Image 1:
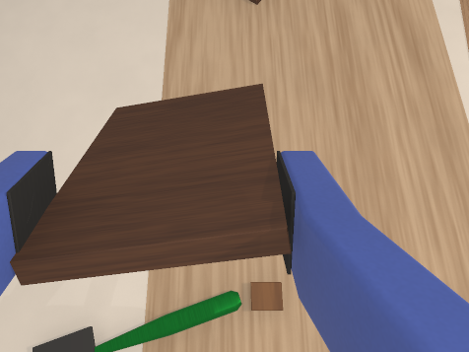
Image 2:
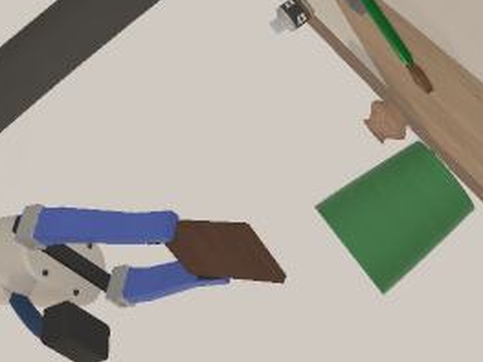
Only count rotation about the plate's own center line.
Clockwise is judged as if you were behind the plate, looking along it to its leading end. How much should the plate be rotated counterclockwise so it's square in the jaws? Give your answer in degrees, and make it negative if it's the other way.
-11
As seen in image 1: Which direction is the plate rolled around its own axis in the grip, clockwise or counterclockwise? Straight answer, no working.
Counterclockwise
